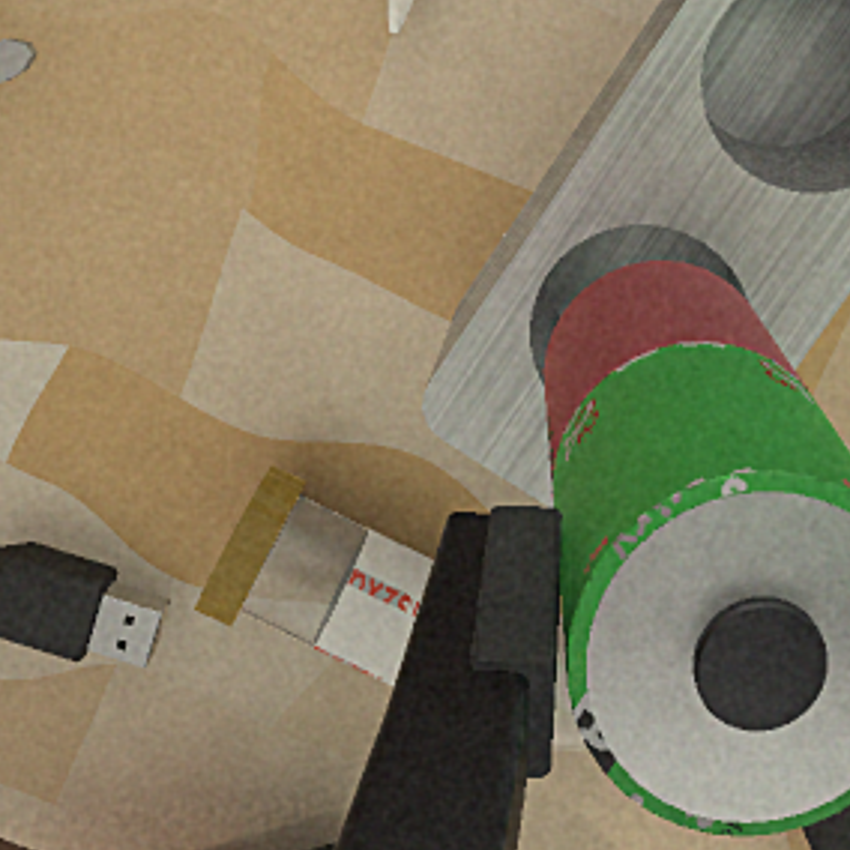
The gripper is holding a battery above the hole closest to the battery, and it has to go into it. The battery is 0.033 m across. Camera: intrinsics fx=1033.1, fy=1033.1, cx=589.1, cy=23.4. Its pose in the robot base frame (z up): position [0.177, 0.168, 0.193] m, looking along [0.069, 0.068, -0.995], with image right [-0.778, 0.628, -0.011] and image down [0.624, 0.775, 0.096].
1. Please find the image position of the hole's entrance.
(641, 333)

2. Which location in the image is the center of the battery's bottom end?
(657, 371)

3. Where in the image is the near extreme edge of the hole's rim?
(629, 225)

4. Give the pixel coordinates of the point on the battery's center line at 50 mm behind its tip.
(731, 581)

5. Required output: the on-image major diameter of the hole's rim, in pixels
223 px

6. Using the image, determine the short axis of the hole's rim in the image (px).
214 px

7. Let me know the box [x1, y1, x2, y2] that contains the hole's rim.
[530, 224, 752, 440]

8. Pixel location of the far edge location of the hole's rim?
(653, 439)

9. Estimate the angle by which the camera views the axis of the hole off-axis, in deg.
22.3°

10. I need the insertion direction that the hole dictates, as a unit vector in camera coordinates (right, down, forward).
[0.01, -0.10, 1.00]

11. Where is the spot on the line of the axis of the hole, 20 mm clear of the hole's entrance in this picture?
(646, 390)

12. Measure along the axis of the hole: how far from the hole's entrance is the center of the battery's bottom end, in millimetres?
13.5 mm

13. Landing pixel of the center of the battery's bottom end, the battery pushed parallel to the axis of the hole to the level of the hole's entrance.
(653, 334)

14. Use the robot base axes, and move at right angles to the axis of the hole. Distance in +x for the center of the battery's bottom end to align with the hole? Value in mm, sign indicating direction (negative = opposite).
1.4

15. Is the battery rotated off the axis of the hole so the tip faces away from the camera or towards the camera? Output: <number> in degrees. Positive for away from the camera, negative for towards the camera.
0.9

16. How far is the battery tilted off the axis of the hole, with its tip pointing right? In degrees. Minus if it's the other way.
-5.2

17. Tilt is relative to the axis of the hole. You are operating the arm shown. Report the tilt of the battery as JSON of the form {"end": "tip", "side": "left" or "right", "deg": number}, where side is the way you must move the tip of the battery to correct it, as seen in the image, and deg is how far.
{"end": "tip", "side": "right", "deg": 5.2}

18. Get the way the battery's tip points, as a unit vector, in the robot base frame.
[0.08, -0.03, -1.00]

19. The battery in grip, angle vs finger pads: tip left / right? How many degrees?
Left, 5.0°
